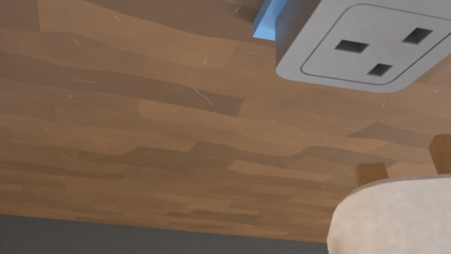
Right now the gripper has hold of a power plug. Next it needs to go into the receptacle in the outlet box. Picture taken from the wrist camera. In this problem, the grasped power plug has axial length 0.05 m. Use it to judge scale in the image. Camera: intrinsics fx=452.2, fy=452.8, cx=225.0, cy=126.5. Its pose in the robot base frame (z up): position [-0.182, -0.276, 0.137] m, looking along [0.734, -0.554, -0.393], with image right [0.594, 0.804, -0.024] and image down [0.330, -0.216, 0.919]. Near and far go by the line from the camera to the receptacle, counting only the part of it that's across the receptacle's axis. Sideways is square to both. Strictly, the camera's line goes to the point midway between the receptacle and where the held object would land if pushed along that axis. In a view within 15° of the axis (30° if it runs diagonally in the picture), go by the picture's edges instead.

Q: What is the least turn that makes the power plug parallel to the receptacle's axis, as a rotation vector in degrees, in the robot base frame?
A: [11, 10, 0]

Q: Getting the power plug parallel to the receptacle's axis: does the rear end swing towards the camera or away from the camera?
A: Away

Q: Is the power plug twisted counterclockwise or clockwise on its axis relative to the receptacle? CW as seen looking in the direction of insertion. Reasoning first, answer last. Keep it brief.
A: Across its tip, its midline runs from (355, 166) to (433, 161)
Matched to the receptacle, that would run from (359, 160) to (428, 168)
So it's rolled about 18° counterclockwise
Answer: Counterclockwise

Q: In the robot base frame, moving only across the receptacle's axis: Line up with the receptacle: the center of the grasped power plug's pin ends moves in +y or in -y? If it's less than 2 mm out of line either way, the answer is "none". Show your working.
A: Move right ≈ -2.4 mm, along [0.28, 0.96, 0.00]
Move away from the camera ≈ 1.7 mm, along [0.96, -0.28, 0.00]
y: -2.4 × 0.96 + 1.7 × -0.28 = -2.8 mm
Answer: -y

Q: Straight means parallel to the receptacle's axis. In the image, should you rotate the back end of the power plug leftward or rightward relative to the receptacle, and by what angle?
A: Leftward, 8°

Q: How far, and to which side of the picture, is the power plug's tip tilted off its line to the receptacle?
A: 8° to the left

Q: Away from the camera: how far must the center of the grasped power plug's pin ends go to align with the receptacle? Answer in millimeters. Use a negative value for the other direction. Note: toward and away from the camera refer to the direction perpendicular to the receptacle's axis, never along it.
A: 1.7

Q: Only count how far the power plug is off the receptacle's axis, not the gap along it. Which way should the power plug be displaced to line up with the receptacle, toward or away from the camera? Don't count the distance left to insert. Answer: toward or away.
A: away

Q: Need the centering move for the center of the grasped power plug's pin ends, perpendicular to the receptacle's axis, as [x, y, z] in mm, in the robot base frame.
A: [1.0, -2.8, 0.0]
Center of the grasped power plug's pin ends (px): (394, 164)
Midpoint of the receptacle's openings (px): (371, 50)
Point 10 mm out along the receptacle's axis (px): (375, 76)
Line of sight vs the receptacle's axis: 58°
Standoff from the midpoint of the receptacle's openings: 41.0 mm
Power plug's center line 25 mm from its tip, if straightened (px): (405, 251)
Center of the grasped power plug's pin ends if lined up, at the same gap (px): (386, 166)
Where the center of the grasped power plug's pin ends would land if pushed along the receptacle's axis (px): (379, 46)
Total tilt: 15°
